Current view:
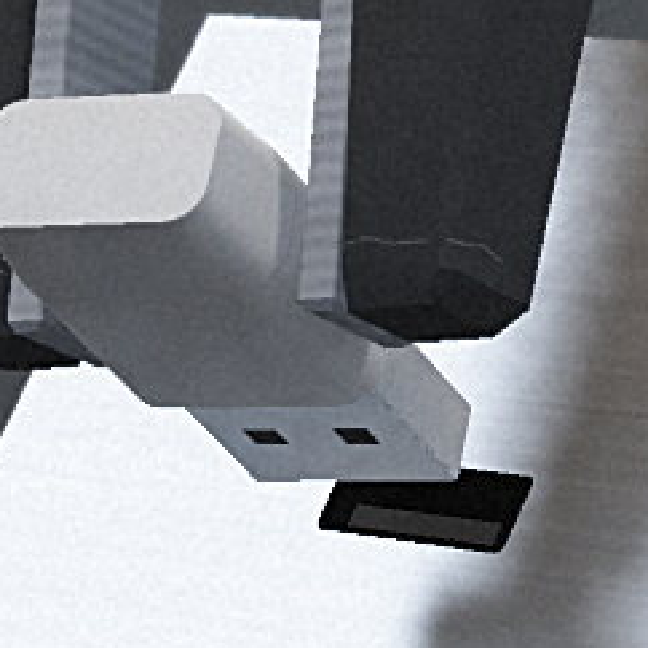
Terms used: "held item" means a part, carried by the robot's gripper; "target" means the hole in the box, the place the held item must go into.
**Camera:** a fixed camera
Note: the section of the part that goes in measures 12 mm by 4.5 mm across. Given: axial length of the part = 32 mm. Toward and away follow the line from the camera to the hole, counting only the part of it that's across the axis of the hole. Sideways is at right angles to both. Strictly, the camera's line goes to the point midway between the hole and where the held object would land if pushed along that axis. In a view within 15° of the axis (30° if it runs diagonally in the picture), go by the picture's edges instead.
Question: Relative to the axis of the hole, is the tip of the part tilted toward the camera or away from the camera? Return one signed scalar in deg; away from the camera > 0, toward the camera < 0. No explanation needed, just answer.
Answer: 8
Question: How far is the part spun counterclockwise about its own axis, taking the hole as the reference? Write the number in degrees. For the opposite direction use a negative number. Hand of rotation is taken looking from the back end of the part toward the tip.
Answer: 10
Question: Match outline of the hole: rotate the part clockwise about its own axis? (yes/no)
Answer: yes
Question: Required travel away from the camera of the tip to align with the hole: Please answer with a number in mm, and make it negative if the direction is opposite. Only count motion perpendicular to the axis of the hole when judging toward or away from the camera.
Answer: 2.0
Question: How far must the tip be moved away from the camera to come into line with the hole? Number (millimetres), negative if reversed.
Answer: 2.0
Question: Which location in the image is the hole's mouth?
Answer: (423, 503)
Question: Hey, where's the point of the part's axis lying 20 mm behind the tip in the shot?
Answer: (201, 273)
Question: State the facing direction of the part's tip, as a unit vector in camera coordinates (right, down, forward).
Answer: [0.49, 0.44, 0.75]
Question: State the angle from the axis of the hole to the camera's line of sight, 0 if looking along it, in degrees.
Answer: 44
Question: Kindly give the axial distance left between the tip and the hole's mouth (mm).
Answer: 8.4
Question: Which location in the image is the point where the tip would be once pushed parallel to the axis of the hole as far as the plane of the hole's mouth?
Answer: (434, 528)
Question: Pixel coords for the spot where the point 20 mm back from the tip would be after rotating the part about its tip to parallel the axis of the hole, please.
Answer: (184, 232)
